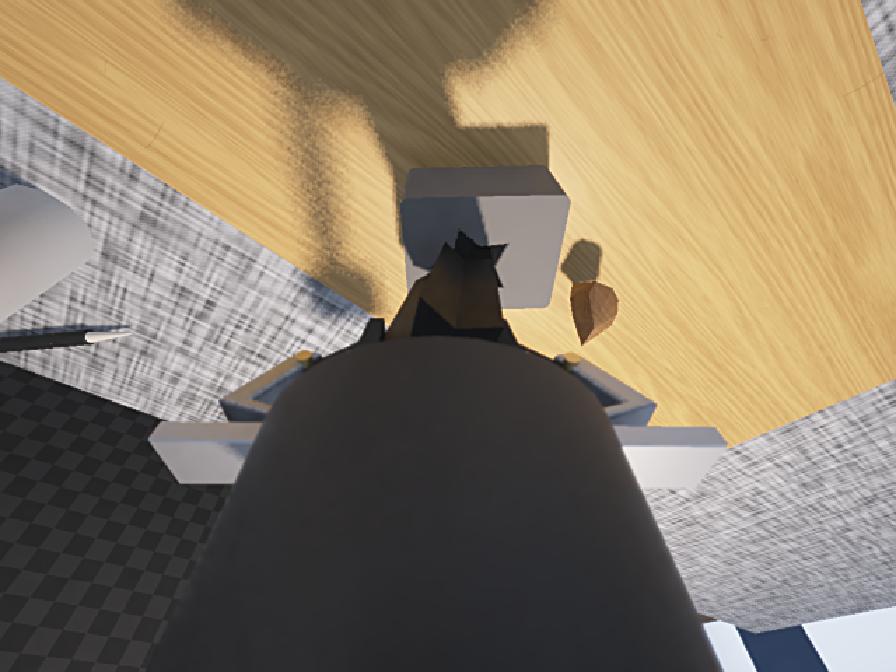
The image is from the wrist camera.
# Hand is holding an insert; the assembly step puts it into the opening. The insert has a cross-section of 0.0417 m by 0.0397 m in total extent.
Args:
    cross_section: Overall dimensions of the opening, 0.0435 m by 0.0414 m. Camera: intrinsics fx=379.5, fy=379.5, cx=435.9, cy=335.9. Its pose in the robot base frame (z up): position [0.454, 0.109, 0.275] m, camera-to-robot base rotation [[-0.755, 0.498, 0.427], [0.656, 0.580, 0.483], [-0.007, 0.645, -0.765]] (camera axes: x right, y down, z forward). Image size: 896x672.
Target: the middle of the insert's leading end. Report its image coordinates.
[457, 281]
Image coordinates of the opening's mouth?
[471, 267]
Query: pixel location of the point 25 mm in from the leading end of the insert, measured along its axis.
[454, 295]
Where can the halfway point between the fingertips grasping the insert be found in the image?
[438, 335]
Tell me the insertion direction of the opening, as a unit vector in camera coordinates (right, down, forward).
[0.01, -0.64, 0.76]
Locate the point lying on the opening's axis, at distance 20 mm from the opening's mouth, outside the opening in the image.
[473, 287]
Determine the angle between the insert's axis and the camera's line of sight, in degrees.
15
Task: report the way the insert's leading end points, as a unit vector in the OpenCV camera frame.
[0.10, -0.39, 0.92]
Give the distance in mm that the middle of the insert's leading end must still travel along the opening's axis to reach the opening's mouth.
11.1 mm
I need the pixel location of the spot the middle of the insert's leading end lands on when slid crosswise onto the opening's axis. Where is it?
[472, 278]
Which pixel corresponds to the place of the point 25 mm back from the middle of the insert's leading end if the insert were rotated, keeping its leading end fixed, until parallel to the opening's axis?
[458, 309]
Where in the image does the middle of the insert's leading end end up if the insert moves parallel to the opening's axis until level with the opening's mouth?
[456, 271]
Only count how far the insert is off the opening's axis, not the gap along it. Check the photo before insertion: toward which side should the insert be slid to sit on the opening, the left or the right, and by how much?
The right, 8.4 mm
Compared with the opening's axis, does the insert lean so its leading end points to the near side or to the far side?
far side
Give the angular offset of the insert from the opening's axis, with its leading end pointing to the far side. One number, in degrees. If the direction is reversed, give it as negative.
+18
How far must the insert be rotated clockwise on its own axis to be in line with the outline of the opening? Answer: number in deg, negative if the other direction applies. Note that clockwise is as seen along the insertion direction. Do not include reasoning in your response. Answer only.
-1
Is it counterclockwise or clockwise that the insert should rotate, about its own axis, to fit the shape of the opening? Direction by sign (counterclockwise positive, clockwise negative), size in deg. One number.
+1
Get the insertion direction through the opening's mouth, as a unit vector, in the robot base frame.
[0.00, 0.00, -1.00]
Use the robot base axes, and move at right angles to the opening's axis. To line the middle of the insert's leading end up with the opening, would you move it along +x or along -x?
-x
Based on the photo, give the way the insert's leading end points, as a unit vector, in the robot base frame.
[0.12, 0.28, -0.95]
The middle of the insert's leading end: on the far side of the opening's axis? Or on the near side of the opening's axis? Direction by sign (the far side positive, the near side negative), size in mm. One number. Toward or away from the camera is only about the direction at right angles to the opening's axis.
+1.4
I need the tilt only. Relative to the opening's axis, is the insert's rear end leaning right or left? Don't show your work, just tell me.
left
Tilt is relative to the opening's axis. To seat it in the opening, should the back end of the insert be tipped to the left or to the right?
right
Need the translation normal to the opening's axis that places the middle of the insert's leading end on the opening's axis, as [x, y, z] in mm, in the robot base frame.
[-7.8, 3.5, 0.0]
